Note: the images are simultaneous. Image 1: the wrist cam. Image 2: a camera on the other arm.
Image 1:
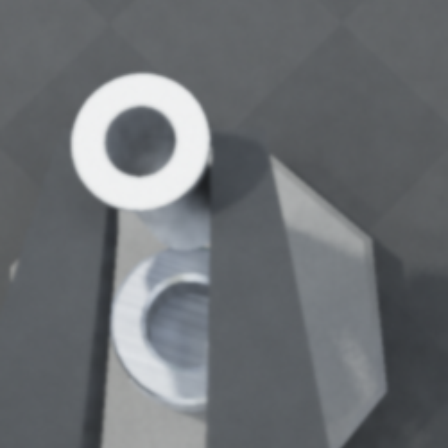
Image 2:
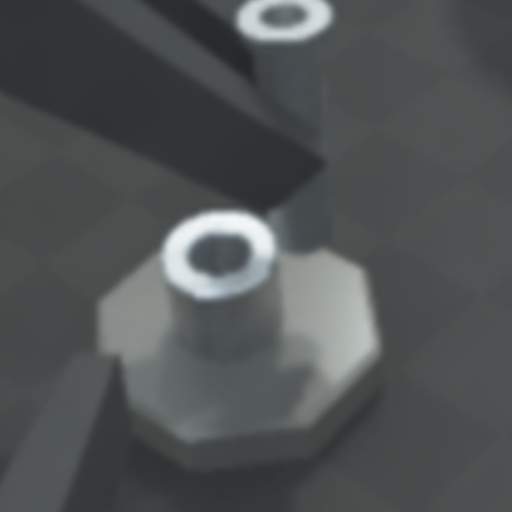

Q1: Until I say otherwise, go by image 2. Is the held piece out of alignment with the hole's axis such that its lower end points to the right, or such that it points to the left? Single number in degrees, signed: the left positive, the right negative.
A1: +1

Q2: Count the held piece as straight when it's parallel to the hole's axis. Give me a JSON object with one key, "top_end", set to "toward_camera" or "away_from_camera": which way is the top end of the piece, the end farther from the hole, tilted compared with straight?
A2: {"top_end": "away_from_camera"}

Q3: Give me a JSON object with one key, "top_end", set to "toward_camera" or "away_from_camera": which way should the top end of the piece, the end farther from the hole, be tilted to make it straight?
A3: {"top_end": "toward_camera"}
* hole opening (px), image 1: (188, 323)
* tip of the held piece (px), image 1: (185, 208)
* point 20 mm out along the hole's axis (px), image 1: (183, 298)
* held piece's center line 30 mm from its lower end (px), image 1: (143, 145)
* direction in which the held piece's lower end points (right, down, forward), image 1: [0.09, 0.28, 0.96]
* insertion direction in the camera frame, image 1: [0.00, 0.27, 0.96]
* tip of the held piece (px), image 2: (301, 236)
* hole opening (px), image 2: (218, 251)
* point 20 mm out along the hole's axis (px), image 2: (201, 129)
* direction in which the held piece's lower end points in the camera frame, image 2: [0.00, 0.79, 0.62]
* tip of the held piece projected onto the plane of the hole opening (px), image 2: (302, 244)
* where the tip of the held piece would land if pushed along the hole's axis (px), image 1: (186, 211)
